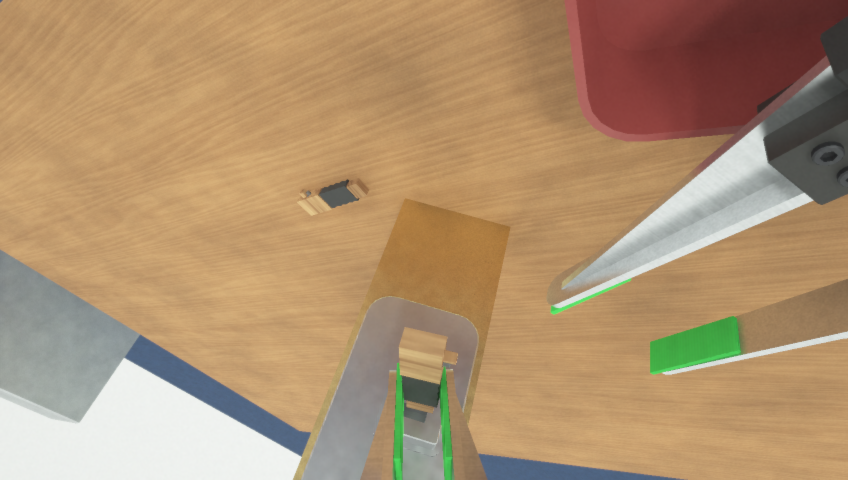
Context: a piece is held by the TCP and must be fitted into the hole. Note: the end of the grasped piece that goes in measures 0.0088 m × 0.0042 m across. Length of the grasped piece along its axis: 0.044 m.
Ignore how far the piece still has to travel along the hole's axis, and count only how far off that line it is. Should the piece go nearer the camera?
No

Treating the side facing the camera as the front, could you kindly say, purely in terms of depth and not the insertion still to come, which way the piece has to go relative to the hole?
Toward the back

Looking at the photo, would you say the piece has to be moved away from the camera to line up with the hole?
Yes

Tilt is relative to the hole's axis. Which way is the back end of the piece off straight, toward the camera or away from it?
Away from the camera, by 2°.

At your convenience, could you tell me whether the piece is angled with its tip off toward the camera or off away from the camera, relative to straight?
Toward

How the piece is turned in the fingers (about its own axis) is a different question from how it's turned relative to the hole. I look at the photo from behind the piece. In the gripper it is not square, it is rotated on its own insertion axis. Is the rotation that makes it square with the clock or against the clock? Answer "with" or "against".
against

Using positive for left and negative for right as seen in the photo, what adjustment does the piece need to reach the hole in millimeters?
+1.6 mm

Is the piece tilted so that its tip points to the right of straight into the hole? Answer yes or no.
yes
